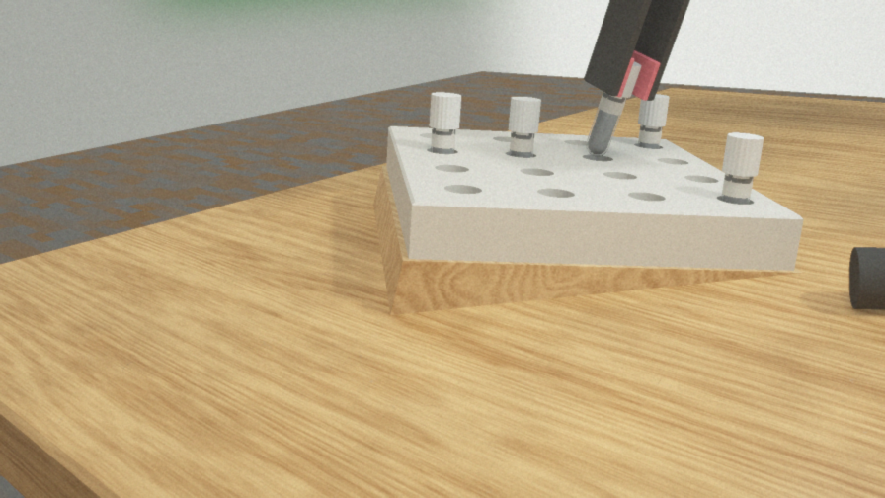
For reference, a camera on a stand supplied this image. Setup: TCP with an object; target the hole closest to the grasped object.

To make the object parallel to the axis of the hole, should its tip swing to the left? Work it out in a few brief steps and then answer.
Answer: Tip at x=593, y=155
20 mm back along its center line: x=609, y=111
If it were straight, that would be at x=599, y=109
The difference has a component of 10.3 px to the right
At about 2.4 px/mm, that's 10.3 / 2.4 = 4.3 mm
Its rear end leans asin(4.3 / 20) = 12° that way, so its tip points to the left
Answer: no
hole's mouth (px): x=597, y=158
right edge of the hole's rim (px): x=613, y=159
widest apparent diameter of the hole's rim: 31 px
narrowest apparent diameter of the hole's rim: 6 px
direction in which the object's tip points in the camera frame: [-0.26, 0.88, 0.38]
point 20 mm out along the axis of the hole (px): x=603, y=111
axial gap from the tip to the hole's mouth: 0.7 mm
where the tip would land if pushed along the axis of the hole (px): x=593, y=157
